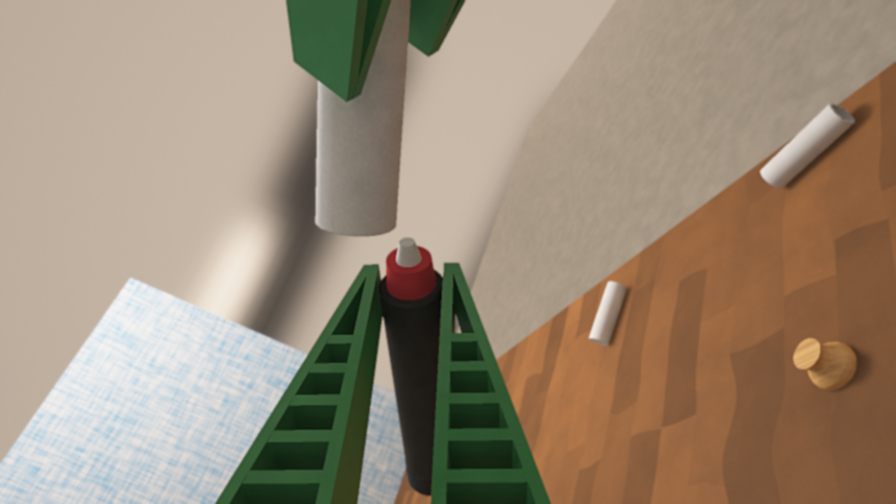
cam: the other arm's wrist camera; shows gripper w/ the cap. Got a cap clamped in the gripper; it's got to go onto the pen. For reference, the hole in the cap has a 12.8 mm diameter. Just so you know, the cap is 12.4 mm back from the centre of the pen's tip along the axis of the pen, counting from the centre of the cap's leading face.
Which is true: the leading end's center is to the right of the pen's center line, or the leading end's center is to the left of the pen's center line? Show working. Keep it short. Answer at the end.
Leading end at [356, 224], pen at [406, 241]
Gap along the axis ≈ 12.4 mm
Pushed straight on, it lands at [364, 271]
Its miss has a component of 46.1 px to the left
Scale that way ≈ 4.59 px/mm
Offset = 46.1 / 4.59 = 10.0 mm
=> left
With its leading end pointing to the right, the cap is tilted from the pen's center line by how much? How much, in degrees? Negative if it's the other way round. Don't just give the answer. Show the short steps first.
Leading end at [356, 224]
20 mm back along its center line: [360, 123]
If it were straight, that would be at [340, 133]
The difference has a component of 19.9 px to the right
At about 5.46 px/mm, that's 19.9 / 5.46 = 3.6 mm
Its tail end leans asin(3.6 / 20) = 10° that way, so its leading end points to the left
=> -10
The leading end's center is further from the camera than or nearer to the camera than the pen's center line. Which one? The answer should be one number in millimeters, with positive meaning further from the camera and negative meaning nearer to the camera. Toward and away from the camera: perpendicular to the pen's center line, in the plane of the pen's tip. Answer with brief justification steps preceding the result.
Leading end at [356, 224], pen at [406, 241]
Gap along the axis ≈ 12.4 mm
Pushed straight on, it lands at [364, 271]
Its miss has a component of 23.9 px nearer to the camera
Scale that way ≈ 2.77 px/mm
Offset = 23.9 / 2.77 = 8.6 mm
=> -8.6
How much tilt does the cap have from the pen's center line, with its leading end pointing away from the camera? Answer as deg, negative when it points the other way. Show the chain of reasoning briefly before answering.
If it were straight, the cap would be seen about 56° from end-on
It's seen about 73° from end-on
Its tail end leans 73 - 56 = 17° further from the camera, so its leading end points nearer to the camera
=> -17
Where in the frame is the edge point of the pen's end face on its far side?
[406, 237]
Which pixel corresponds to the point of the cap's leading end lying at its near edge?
[358, 237]
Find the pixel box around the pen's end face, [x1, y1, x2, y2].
[399, 237, 414, 246]
